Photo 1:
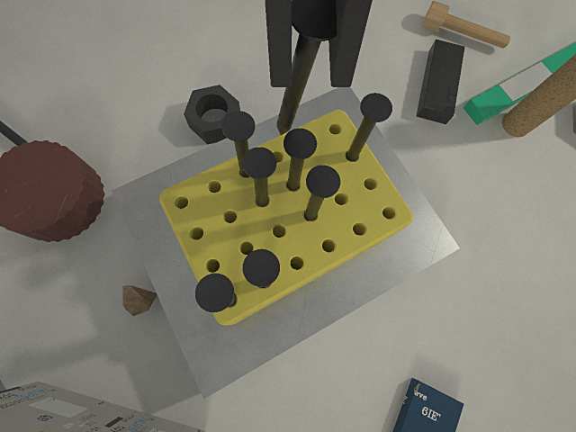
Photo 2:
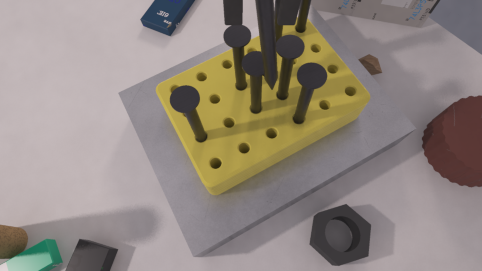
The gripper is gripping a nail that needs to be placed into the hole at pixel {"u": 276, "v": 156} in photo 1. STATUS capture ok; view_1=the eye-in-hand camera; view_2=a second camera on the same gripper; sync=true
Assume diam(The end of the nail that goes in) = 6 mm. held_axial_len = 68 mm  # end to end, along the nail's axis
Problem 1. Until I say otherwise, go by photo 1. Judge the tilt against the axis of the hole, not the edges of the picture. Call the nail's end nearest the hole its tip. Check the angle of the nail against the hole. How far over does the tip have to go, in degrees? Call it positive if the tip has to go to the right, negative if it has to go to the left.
+6°

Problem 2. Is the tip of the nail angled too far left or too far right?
Too far left

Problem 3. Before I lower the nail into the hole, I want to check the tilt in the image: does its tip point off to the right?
No

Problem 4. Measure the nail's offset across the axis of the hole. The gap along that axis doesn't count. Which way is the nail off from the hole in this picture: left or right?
right

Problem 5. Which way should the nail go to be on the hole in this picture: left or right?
left

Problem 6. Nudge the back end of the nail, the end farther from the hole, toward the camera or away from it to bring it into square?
Away from it

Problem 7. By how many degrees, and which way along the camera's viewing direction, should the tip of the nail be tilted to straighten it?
5° toward the camera

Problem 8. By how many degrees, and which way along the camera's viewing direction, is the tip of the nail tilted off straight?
5° away from the camera

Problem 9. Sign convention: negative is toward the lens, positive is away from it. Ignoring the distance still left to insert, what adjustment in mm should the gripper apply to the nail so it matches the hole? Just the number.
7.1

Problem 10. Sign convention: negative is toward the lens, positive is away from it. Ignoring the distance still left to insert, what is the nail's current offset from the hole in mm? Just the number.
-7.1

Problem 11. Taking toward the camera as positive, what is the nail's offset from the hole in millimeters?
7.1 mm
